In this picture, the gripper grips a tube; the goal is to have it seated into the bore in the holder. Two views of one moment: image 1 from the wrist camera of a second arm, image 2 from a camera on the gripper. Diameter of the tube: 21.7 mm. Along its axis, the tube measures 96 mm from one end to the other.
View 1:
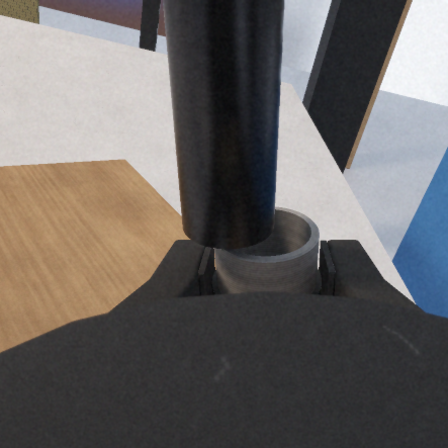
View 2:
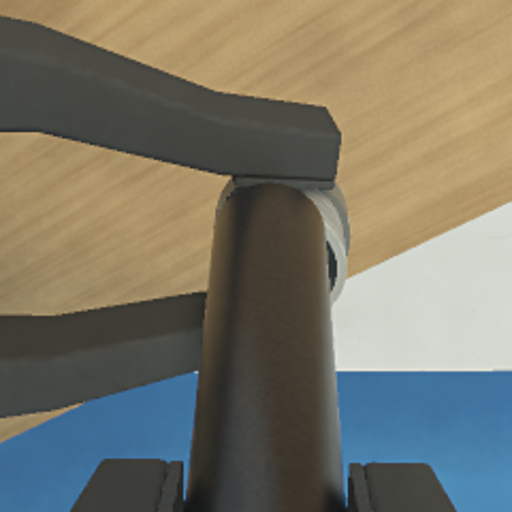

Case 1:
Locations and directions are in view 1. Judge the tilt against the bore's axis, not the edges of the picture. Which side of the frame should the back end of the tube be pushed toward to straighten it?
Left
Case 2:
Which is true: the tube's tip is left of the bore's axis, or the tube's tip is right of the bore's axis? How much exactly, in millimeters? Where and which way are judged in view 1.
left, 9.1 mm
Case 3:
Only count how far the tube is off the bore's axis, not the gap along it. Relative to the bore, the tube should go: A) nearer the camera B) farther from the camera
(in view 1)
B
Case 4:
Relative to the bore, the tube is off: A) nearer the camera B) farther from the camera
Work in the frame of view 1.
A
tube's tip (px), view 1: (228, 224)
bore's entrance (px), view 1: (266, 230)
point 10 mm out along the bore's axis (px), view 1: (265, 194)
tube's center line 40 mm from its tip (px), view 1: (224, 38)
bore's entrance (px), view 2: (282, 271)
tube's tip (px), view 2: (269, 236)
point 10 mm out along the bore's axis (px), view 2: (282, 294)
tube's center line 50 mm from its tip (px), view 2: (267, 387)
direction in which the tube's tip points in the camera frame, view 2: [0.00, -0.67, 0.74]
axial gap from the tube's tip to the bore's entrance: 4.0 mm
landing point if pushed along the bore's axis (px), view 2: (269, 228)
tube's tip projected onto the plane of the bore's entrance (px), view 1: (229, 238)
